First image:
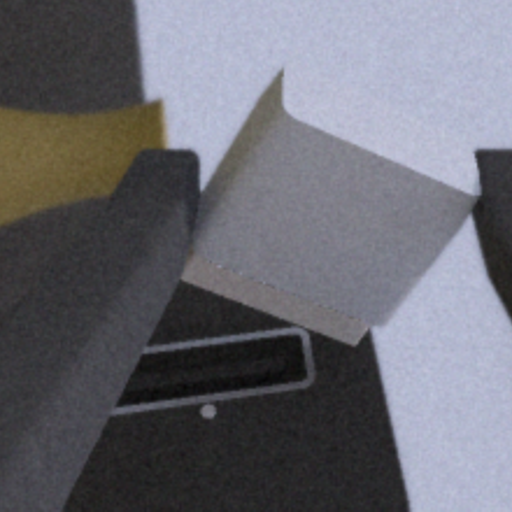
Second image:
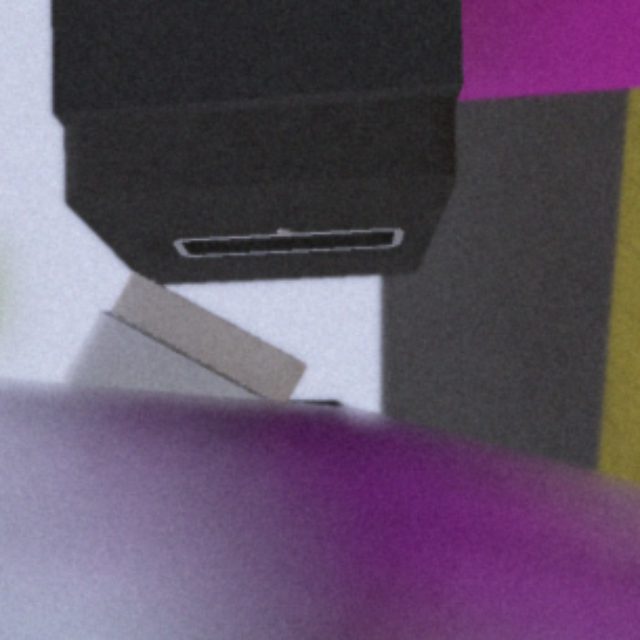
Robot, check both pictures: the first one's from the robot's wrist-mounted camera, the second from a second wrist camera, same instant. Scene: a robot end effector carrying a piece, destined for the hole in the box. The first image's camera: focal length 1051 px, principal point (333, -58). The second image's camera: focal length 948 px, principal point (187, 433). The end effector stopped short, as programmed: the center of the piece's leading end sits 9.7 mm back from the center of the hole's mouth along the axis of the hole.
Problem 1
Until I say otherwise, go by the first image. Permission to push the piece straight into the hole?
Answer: No. Tilt the piece's tail end 29.8° to the left, pivoting on its leading end. Roll it 8.7° anticlockwise, as seen from its tail end. Shift the piece 1.02 cm to the left and 0.39 cm nearer to the camera. Then push it straight in.
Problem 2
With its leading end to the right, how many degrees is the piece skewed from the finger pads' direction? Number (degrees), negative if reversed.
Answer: -28.5
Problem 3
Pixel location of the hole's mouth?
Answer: (205, 369)
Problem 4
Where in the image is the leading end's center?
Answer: (269, 294)
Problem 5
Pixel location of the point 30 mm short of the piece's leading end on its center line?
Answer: (370, 146)
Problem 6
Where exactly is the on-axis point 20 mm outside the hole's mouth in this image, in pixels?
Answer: (194, 274)
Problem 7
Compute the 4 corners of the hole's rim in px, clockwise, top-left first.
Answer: (105, 359), (301, 332), (308, 380), (103, 409)
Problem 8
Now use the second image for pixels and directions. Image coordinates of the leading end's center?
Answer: (219, 318)
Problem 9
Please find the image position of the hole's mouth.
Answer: (287, 243)
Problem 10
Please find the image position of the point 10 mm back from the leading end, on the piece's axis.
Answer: (186, 379)
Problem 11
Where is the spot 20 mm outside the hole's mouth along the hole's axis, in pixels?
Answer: (290, 384)
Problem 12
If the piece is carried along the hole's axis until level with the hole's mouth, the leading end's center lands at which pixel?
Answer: (218, 253)
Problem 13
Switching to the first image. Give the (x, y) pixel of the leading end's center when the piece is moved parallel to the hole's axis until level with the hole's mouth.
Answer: (272, 338)
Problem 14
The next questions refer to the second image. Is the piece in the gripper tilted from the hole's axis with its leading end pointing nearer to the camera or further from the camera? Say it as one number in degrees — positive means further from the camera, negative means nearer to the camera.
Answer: -3.2
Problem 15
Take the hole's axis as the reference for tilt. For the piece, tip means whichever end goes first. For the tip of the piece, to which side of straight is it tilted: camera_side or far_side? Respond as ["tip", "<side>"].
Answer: ["tip", "camera_side"]
